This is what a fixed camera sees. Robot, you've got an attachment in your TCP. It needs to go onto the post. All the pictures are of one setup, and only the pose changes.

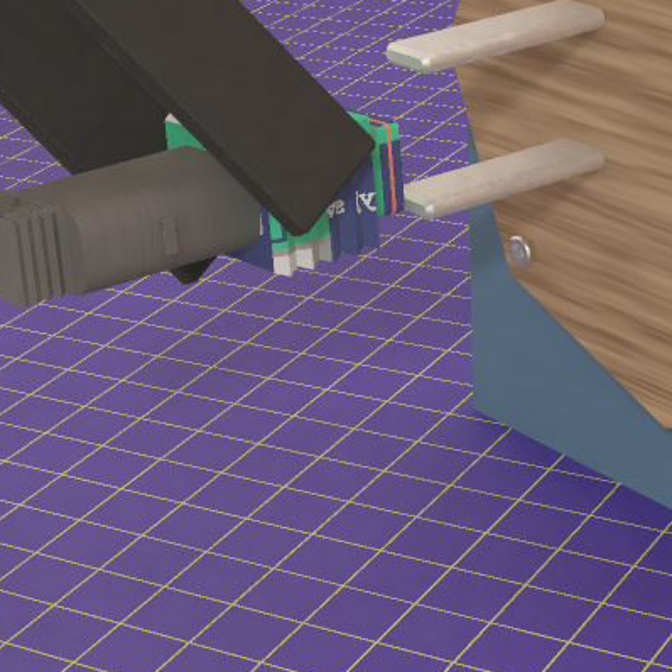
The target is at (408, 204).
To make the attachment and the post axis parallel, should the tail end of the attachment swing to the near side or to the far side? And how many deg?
0 deg

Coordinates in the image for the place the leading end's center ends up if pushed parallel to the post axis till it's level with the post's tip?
(392, 145)

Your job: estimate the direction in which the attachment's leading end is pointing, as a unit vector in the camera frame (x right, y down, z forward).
[0.85, -0.25, 0.46]

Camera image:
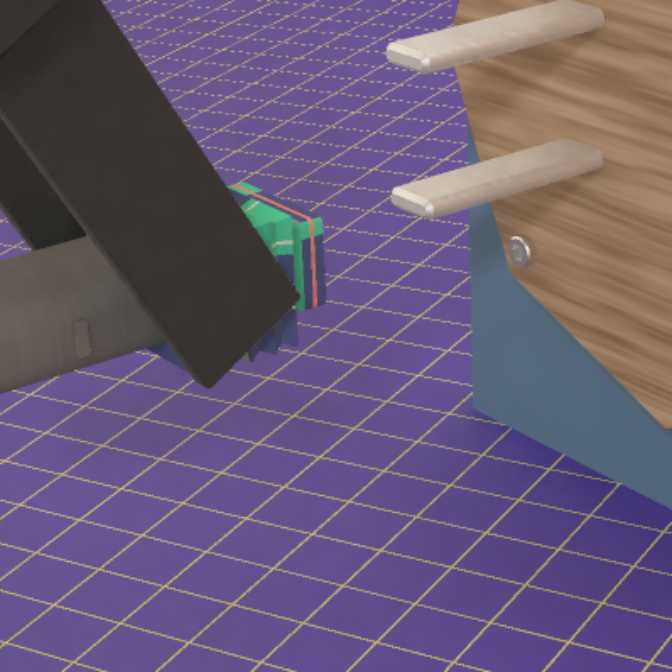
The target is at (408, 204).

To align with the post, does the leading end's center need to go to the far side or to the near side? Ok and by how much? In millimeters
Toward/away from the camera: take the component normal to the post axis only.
0.0 mm

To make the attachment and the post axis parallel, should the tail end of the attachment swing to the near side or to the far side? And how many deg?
0 deg

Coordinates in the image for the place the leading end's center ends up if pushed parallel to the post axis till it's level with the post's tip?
(408, 204)

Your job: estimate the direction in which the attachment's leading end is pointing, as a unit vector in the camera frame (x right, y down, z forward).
[0.85, -0.25, 0.46]

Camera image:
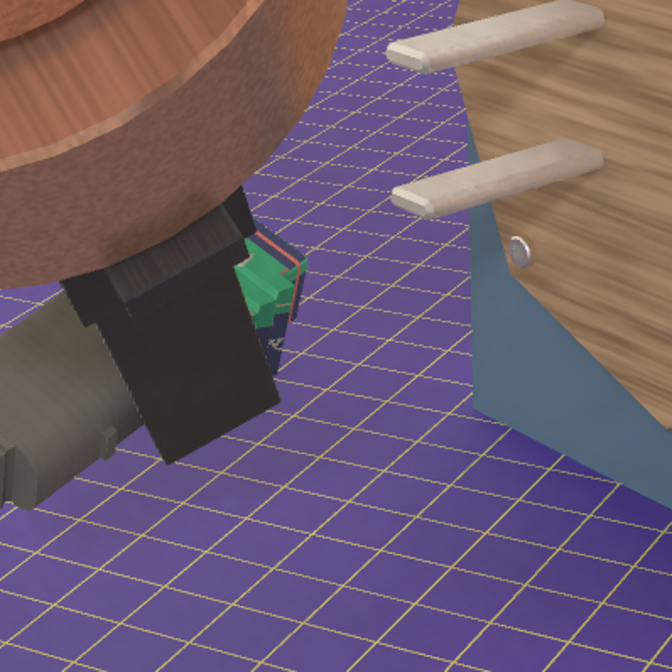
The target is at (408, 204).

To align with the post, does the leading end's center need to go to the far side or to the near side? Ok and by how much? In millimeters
3.5 mm to the near side

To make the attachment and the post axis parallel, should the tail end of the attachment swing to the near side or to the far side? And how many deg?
5 deg to the far side

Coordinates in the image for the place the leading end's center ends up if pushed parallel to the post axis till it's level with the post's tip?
(396, 206)

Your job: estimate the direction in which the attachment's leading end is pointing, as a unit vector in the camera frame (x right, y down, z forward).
[0.69, -0.50, 0.52]

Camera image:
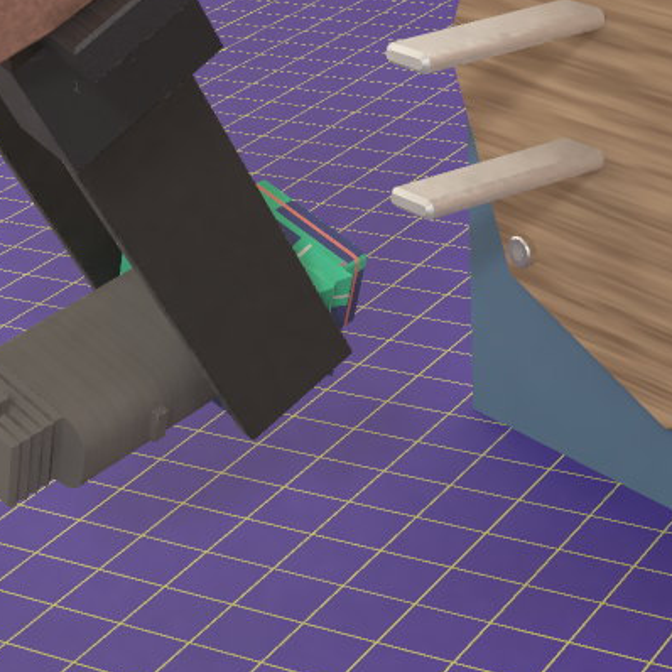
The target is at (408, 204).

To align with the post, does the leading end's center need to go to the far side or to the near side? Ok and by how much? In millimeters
4.5 mm to the far side

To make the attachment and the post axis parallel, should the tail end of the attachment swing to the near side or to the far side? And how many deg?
6 deg to the far side

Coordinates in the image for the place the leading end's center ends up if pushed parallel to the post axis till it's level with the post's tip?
(427, 214)

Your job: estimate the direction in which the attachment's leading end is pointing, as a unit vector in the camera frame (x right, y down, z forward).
[0.72, -0.43, 0.54]

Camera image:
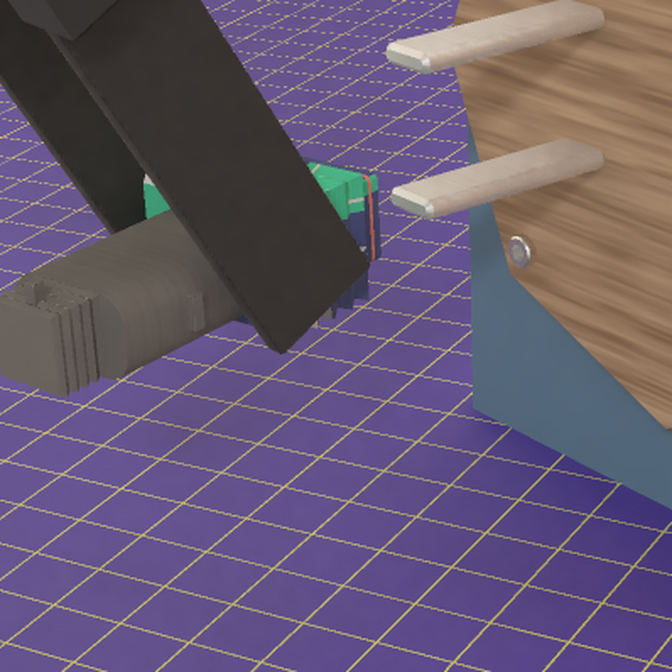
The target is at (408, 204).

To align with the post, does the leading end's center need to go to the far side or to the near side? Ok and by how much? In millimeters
6.8 mm to the near side

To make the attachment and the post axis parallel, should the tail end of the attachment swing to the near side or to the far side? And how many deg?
12 deg to the far side

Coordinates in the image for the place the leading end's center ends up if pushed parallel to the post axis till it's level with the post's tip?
(380, 187)

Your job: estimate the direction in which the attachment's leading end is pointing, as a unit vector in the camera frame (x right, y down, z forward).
[0.70, -0.33, 0.63]

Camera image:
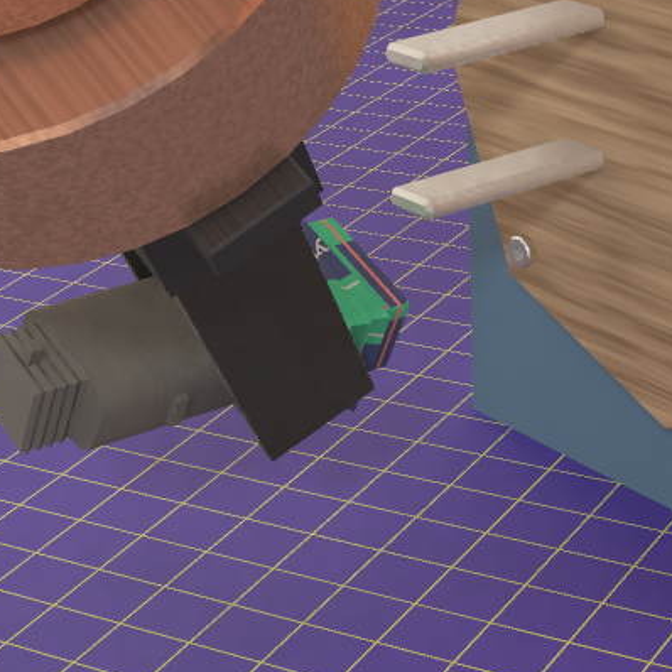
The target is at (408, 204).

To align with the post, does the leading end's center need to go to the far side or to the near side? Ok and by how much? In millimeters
8.0 mm to the near side

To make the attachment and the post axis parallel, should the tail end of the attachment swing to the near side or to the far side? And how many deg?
3 deg to the far side

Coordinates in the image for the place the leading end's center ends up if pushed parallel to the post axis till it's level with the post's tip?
(402, 277)

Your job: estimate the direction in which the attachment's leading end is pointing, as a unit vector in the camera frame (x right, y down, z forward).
[0.83, -0.23, 0.51]

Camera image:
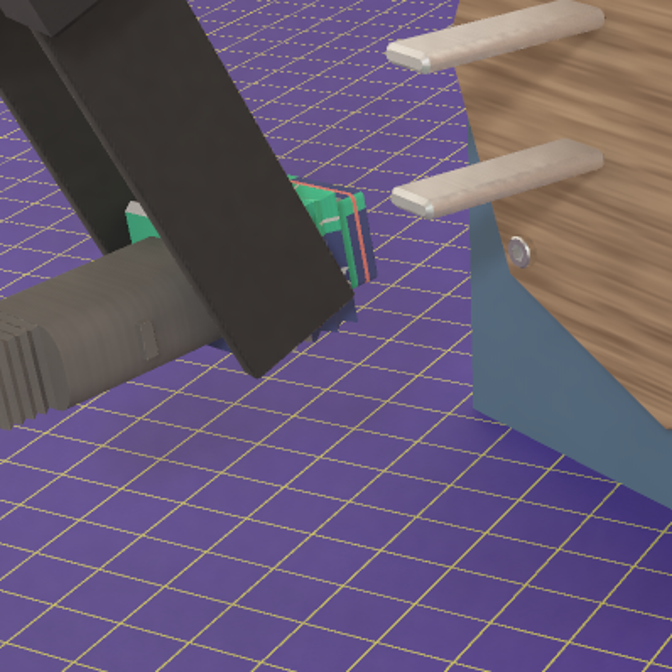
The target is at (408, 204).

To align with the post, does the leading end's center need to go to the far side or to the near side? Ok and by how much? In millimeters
1.7 mm to the far side

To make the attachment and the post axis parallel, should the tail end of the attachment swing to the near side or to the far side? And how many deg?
2 deg to the far side

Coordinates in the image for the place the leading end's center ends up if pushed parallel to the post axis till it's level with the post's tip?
(412, 198)

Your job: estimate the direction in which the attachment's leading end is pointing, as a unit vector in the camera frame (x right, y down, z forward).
[0.80, -0.35, 0.49]

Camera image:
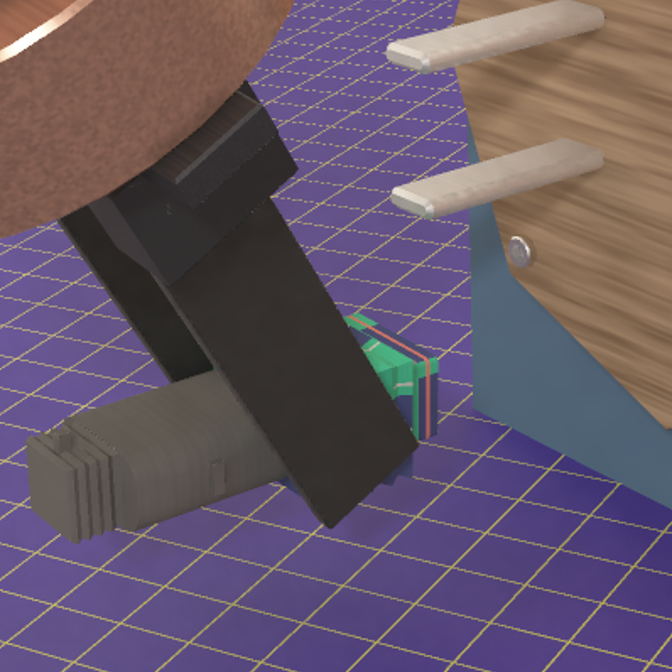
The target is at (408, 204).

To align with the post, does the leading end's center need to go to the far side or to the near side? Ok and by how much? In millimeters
15.4 mm to the near side

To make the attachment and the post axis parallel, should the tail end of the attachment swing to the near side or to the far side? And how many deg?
0 deg

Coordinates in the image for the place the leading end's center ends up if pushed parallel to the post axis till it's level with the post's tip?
(408, 368)

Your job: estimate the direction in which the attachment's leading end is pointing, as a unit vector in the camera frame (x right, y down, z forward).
[0.85, -0.25, 0.46]
